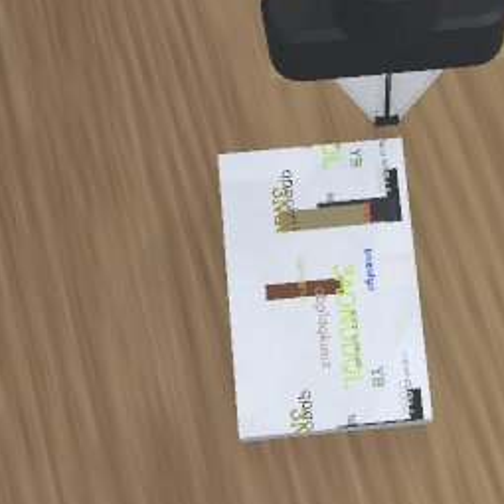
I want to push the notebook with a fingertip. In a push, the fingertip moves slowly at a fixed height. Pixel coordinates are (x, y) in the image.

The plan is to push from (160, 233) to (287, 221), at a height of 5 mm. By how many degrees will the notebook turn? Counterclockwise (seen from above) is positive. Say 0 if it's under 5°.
-19
